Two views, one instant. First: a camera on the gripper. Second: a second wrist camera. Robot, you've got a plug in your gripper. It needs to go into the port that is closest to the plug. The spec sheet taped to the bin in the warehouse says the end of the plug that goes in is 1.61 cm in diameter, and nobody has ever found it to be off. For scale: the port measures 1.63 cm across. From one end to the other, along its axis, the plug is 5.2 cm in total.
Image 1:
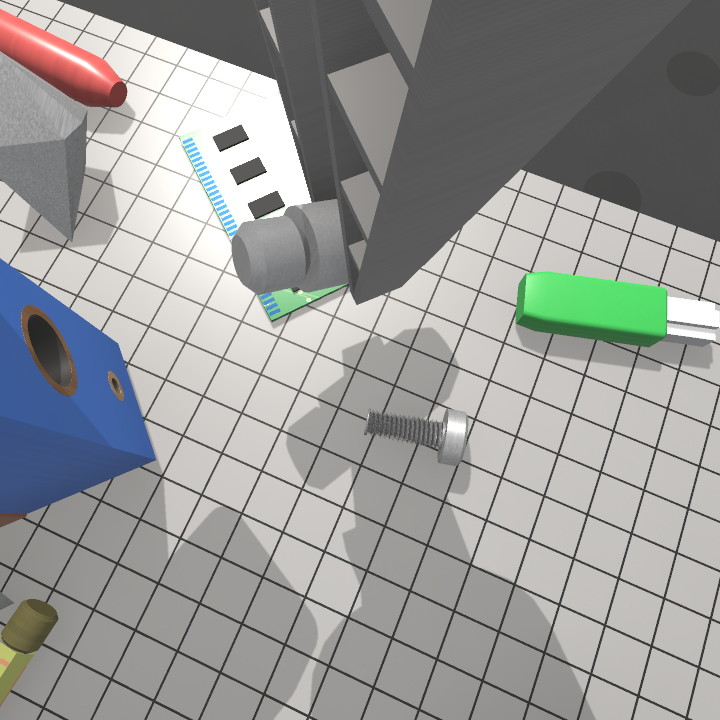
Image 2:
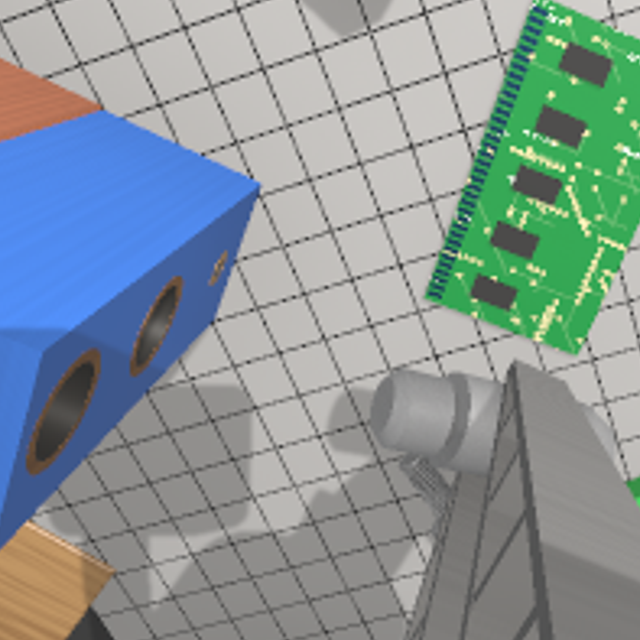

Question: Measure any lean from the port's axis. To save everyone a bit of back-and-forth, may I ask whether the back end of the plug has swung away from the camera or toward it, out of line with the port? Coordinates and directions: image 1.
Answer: Away

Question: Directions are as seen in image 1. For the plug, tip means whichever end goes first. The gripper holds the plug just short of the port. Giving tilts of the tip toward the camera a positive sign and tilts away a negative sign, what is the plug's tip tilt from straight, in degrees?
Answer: +20°

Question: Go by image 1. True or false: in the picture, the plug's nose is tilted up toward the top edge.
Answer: True

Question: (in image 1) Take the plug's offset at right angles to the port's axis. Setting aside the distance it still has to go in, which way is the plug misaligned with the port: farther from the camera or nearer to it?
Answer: Farther

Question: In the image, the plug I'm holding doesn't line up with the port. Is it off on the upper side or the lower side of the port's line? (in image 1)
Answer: upper

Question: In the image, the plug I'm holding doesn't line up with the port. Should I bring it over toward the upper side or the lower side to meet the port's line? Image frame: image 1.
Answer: lower

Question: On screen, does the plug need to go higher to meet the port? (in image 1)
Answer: No
